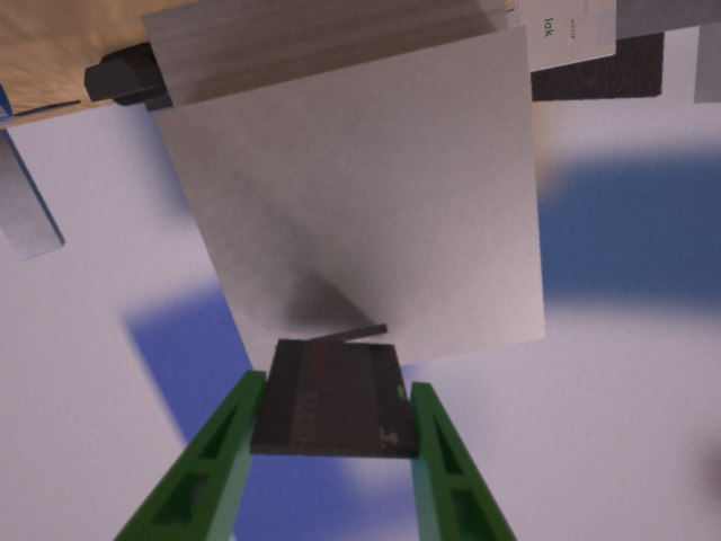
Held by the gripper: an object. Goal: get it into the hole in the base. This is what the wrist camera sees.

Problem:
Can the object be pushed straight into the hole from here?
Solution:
No. Swing the object's tail end 7° away from the camera, pivoting on its leading end. Turn it 17° counterclockwise, as seen from its tail end. Move the object 1.2 mm left. Then guide it straight in.
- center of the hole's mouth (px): (331, 339)
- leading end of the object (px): (336, 345)
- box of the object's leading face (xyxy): [278, 337, 394, 352]
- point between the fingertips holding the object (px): (337, 397)
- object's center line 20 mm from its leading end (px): (336, 401)
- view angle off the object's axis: 27°
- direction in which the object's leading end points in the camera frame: [-0.06, -0.30, 0.95]
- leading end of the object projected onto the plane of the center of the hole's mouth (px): (337, 339)
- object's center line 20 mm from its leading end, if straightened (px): (333, 413)
